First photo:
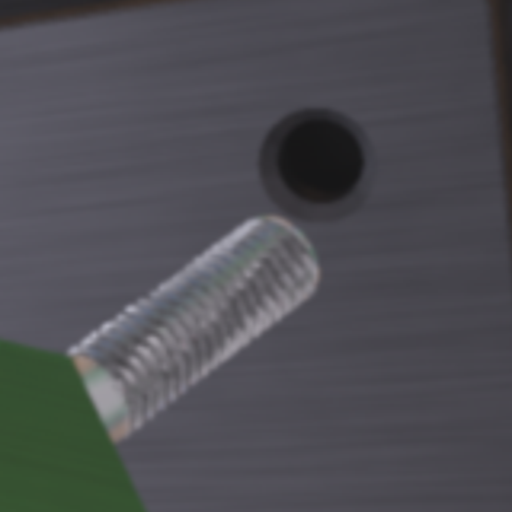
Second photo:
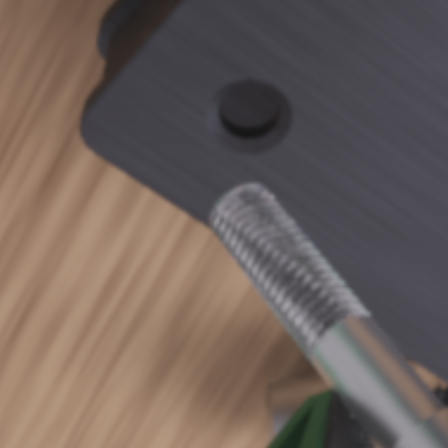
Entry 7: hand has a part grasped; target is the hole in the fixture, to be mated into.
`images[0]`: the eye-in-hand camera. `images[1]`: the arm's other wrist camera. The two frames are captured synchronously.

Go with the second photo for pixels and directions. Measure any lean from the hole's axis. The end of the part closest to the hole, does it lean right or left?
It leans left.
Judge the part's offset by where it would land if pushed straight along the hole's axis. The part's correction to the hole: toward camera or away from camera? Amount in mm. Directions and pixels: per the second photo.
Away from camera, 1.6 mm.
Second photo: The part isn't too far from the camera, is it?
No, it isn't.
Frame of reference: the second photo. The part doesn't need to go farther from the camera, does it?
Yes, it does.
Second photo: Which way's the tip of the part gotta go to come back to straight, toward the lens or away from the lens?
Away
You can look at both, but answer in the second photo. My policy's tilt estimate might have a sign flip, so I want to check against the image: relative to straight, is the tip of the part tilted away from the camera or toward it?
The tip is tilted toward the camera.
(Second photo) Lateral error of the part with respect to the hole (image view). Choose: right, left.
Left
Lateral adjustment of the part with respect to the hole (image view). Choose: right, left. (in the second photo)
Right
